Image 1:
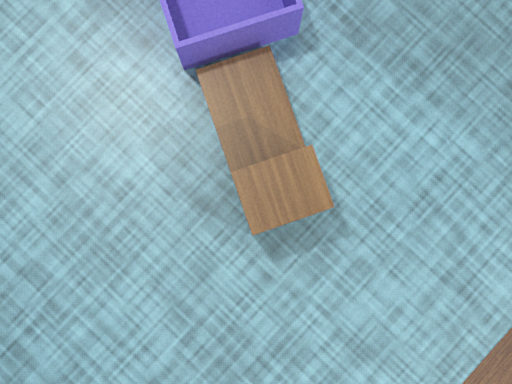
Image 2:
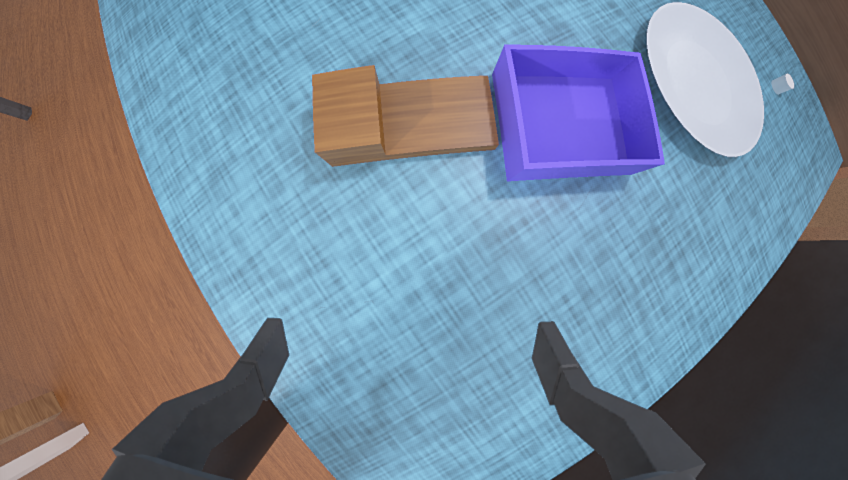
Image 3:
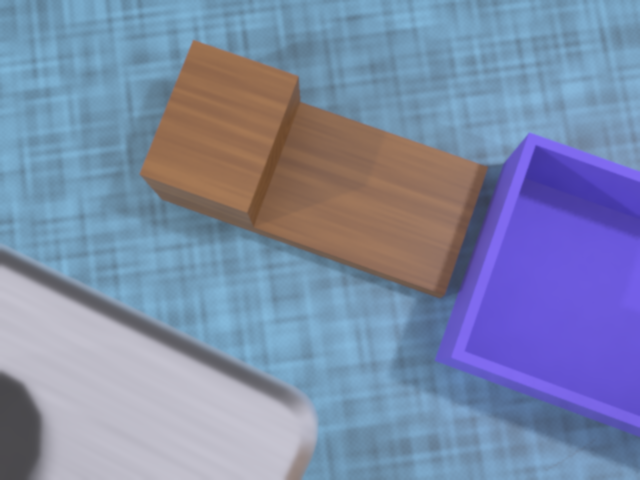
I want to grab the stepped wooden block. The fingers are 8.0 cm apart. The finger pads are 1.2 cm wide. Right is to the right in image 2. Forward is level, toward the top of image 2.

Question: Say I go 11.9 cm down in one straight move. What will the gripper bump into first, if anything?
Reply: Nothing
